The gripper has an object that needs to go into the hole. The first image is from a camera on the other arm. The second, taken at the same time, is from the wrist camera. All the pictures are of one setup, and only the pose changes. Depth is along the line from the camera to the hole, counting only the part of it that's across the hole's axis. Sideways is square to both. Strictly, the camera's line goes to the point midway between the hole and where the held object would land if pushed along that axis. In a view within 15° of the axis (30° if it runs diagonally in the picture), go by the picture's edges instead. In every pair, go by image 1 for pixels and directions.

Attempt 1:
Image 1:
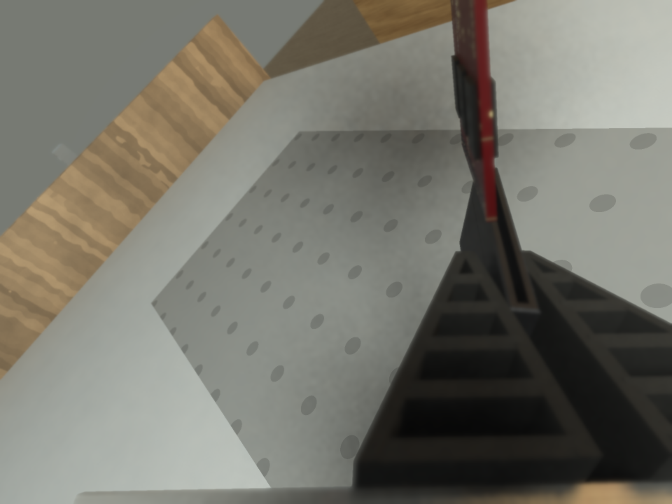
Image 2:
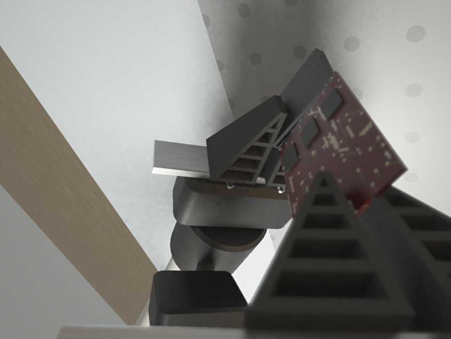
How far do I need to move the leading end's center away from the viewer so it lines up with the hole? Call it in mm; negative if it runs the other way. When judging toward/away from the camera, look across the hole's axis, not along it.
-5.7
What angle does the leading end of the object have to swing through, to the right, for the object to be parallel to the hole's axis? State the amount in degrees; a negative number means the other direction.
-15
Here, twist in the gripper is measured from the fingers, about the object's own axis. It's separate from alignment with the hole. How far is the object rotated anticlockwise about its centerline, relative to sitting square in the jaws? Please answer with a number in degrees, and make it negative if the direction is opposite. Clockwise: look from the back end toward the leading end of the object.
-26
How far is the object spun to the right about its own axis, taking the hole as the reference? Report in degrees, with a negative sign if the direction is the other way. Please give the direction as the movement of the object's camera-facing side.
0
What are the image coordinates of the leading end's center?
(475, 176)

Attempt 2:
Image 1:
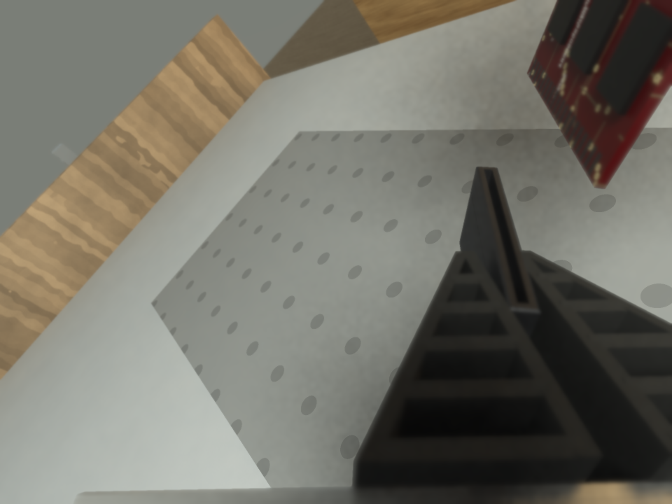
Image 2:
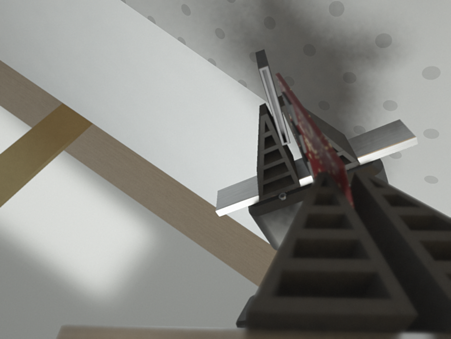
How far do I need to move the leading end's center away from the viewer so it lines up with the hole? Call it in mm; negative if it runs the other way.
-6.8
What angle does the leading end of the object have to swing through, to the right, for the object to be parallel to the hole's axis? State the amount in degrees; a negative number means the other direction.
+8
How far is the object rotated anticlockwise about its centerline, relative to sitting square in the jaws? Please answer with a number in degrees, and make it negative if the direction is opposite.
+22
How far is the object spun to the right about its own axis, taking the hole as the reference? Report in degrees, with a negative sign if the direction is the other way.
+2
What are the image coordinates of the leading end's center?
(557, 120)

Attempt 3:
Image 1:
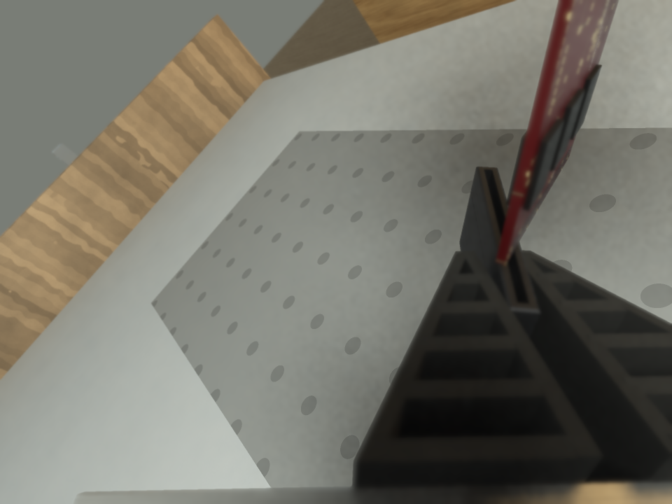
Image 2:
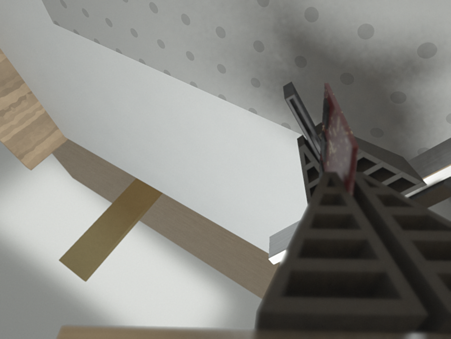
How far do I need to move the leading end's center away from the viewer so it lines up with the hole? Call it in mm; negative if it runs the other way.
-4.4
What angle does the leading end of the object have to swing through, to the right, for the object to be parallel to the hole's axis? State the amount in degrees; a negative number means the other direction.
-2
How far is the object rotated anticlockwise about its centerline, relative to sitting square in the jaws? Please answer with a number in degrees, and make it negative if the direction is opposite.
+6
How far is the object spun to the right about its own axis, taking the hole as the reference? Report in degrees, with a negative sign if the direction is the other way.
-28
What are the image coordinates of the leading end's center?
(537, 202)

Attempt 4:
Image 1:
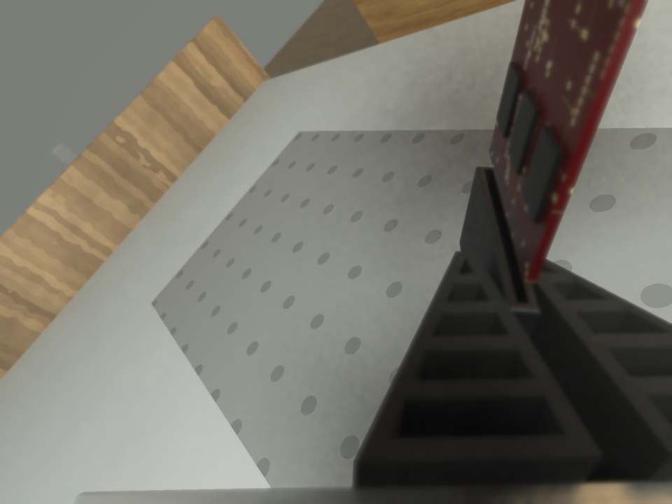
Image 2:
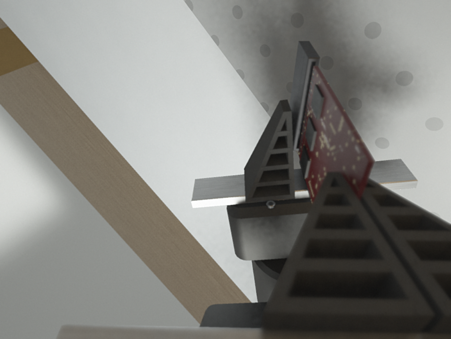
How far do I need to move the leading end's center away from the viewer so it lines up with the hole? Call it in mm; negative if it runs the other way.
0.0
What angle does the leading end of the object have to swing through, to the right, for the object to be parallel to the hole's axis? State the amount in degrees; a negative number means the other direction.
0
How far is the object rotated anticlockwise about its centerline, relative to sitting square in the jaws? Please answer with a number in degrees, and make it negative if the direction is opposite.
0
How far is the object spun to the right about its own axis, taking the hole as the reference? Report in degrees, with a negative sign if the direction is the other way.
0
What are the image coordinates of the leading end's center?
(507, 206)
